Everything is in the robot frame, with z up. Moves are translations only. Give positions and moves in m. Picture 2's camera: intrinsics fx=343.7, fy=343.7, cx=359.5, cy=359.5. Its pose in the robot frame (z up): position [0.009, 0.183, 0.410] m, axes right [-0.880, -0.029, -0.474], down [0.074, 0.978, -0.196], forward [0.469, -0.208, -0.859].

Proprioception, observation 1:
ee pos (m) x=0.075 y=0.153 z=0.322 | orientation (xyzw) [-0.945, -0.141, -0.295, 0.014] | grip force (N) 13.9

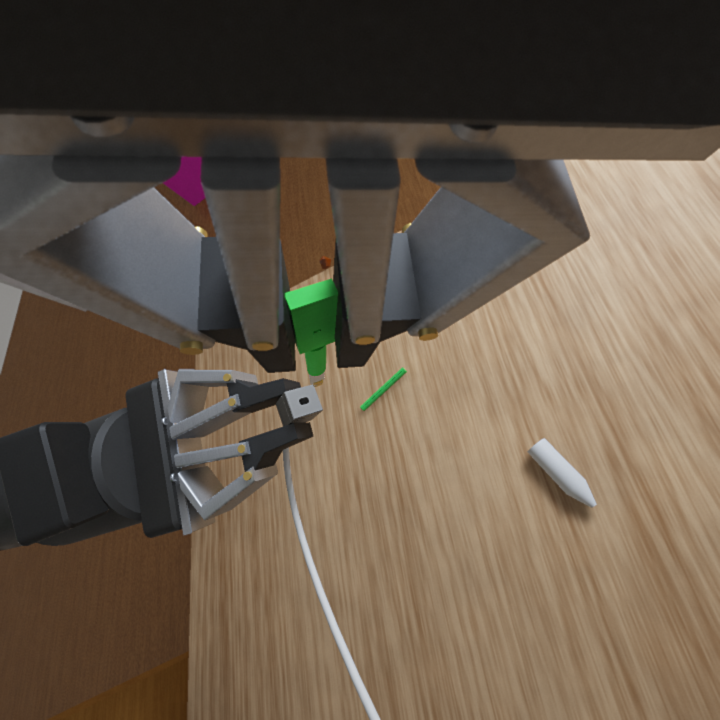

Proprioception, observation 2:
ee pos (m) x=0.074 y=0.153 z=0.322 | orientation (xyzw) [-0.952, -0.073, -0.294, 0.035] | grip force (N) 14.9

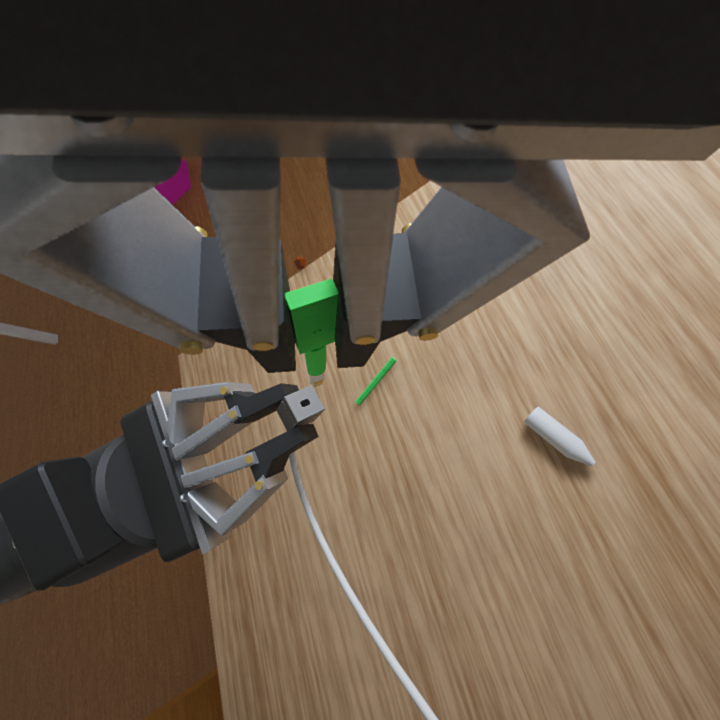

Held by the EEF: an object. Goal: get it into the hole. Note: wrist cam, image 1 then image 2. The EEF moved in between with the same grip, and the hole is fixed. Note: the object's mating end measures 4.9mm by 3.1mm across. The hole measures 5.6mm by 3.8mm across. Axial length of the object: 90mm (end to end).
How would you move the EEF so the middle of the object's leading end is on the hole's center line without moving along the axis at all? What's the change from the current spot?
x=-0.001 y=0.001 z=0.000
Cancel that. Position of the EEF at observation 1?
x=0.075 y=0.153 z=0.322
